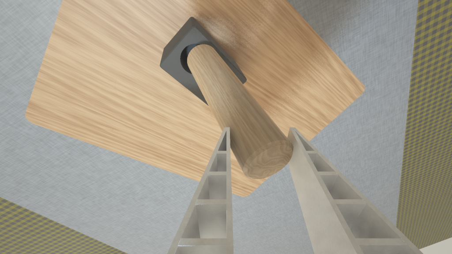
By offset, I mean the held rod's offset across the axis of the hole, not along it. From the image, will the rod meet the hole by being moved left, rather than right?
Yes
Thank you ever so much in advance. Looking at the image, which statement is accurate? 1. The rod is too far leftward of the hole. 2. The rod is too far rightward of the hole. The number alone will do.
2
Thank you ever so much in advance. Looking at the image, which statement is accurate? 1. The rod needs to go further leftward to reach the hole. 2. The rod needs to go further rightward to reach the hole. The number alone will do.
1
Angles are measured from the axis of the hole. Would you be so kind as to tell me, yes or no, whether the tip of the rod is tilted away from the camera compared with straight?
No
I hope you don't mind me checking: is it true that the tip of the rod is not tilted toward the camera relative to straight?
No
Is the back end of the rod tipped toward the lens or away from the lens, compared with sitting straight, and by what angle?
Away from the lens, 8.3°
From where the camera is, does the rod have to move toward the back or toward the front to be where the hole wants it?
back
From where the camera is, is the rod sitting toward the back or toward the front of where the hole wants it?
front
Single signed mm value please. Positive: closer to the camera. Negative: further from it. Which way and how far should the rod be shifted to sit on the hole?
-6.3
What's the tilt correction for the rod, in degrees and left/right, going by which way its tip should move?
9.7° right
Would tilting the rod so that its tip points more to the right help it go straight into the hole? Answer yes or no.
yes
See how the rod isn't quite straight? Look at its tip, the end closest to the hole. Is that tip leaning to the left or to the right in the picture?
Left
